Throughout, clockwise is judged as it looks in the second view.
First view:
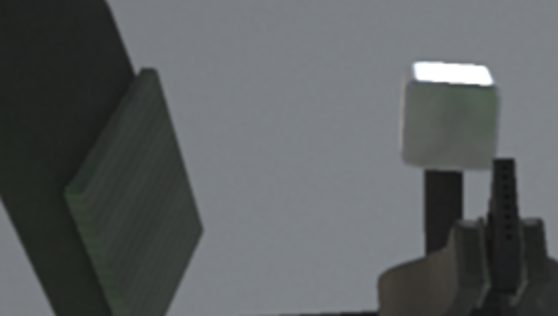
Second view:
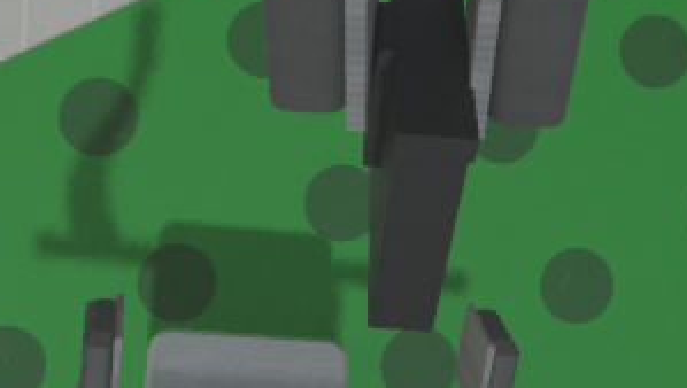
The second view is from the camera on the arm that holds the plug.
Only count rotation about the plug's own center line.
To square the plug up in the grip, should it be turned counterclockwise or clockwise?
Clockwise
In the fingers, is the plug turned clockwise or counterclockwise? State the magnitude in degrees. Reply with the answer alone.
Counterclockwise, 4°
